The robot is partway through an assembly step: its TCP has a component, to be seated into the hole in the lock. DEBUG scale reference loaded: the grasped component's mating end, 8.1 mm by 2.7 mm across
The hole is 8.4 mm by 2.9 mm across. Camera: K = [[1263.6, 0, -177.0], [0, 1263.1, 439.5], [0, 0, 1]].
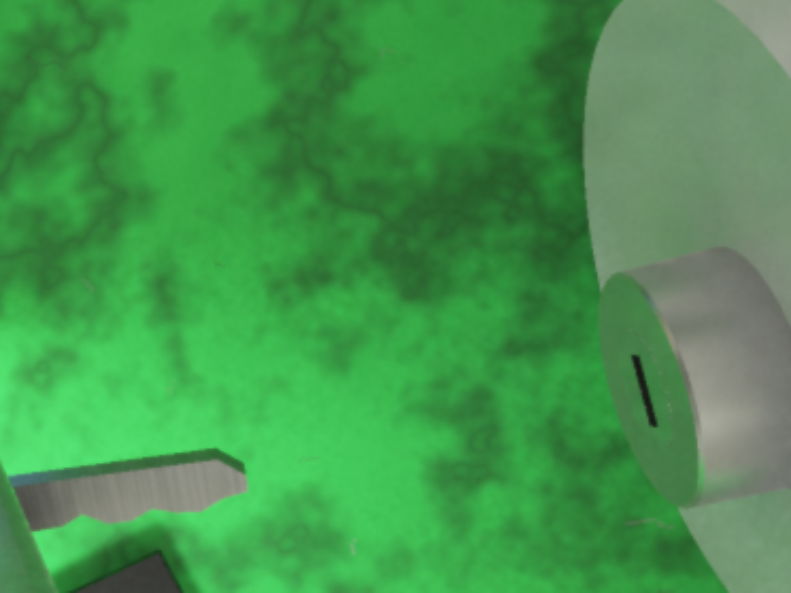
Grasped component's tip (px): (246, 477)
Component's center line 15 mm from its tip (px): (124, 492)
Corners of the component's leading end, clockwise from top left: (244, 463), (246, 478), (248, 491), (245, 475)
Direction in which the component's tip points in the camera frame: [0.94, -0.14, -0.32]
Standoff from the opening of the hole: 43.9 mm
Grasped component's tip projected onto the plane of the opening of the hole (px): (639, 385)
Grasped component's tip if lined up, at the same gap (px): (247, 482)

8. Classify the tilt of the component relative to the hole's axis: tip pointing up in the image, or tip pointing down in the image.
Down

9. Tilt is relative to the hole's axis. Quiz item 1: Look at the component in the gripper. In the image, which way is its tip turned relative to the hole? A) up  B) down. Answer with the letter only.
B

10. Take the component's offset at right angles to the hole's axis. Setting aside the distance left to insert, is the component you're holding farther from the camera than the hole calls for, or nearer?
Farther

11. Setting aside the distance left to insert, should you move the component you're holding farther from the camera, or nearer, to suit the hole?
Nearer

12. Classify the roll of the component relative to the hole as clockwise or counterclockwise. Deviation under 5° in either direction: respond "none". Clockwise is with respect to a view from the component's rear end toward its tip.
Clockwise

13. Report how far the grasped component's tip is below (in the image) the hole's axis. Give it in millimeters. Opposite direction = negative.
-0.7

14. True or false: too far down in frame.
False
